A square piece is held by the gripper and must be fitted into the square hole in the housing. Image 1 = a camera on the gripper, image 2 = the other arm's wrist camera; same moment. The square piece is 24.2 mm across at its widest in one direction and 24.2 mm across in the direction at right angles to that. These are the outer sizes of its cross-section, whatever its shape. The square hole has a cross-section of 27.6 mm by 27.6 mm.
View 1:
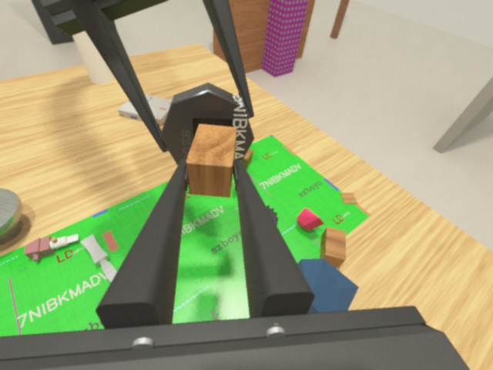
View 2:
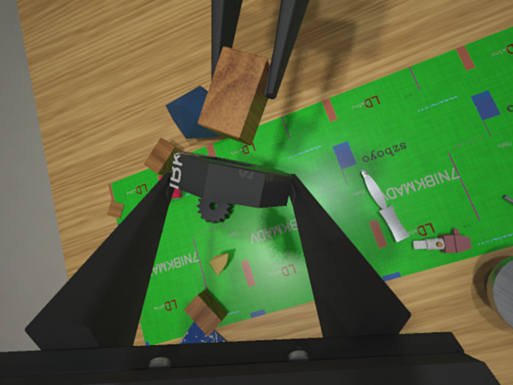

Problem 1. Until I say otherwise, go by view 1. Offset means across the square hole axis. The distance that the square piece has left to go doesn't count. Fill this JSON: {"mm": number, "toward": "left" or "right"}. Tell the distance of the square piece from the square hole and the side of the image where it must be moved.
{"mm": 3.6, "toward": "left"}

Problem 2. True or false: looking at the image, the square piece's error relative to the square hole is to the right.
True

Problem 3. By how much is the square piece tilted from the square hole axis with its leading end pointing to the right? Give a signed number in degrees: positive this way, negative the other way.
8

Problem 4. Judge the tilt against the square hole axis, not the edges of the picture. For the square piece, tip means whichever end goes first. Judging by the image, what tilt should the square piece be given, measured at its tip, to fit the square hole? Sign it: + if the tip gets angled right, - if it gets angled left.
-8°

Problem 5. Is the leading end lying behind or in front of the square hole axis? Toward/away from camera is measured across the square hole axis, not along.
in front

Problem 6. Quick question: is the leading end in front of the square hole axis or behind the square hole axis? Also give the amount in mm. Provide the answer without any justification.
in front, 3.4 mm

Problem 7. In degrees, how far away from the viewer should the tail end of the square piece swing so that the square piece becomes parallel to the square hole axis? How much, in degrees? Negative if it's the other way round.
-5

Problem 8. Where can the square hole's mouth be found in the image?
(212, 136)

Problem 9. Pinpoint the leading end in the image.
(217, 141)

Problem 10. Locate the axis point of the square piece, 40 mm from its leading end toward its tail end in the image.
(209, 180)

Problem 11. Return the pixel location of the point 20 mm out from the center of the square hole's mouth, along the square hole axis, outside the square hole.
(212, 150)

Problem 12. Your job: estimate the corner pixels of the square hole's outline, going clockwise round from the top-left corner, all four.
(192, 117), (232, 119), (230, 153), (194, 152)

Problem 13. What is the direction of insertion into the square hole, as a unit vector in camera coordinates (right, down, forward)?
[-0.11, -0.61, 0.78]

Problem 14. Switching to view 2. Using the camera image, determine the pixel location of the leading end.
(225, 135)

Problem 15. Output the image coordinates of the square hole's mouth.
(229, 161)

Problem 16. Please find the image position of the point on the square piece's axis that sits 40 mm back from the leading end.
(250, 64)

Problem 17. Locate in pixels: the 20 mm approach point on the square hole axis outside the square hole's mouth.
(235, 126)

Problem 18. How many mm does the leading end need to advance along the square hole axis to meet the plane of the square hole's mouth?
13.7 mm

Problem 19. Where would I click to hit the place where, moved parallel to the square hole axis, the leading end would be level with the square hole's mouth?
(221, 160)

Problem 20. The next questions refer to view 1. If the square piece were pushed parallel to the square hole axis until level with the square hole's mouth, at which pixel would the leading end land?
(217, 132)

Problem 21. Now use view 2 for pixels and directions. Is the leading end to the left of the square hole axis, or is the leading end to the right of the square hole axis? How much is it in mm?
left, 4.5 mm

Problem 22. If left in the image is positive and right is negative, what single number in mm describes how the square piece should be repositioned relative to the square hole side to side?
-4.5 mm
